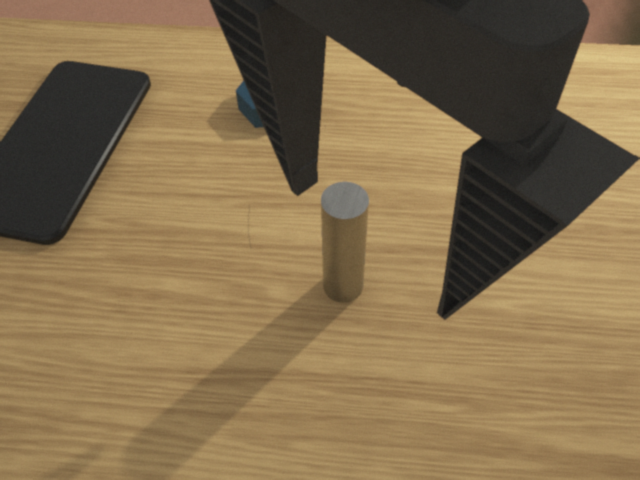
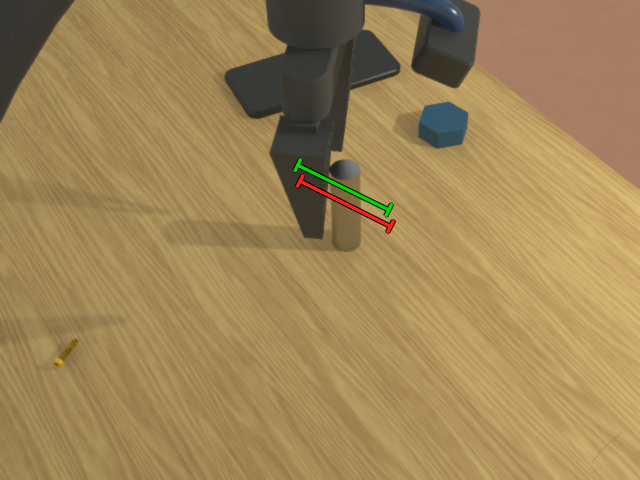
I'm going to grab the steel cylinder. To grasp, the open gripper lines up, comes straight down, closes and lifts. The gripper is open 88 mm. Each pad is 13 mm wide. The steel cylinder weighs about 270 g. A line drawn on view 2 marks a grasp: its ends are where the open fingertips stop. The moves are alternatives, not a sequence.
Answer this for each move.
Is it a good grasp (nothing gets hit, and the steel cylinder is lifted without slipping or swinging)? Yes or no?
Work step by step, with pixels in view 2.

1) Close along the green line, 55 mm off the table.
Open fingertips: (297, 165) and (388, 209)
Way in: clear.
The fingers overlap it by 24 mm from their tips.
Width at the pads: 24 mm
Once gripped, the pads press on it head-on.
Weight: about 270 g
Center of mass: (345, 206), 4 mm horizontally from the middle of where it's gripped
The pads can hold that.
Answer: Yes

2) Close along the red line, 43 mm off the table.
Open fingertips: (300, 181) and (390, 226)
Way in: clear.
The fingers overlap it by 36 mm from their tips.
Width at the pads: 22 mm
Once gripped, the pads press on it head-on.
Weight: about 270 g
Center of mass: (345, 206), 0 mm horizontally from the middle of where it's gripped
The pads can hold that.
Answer: Yes
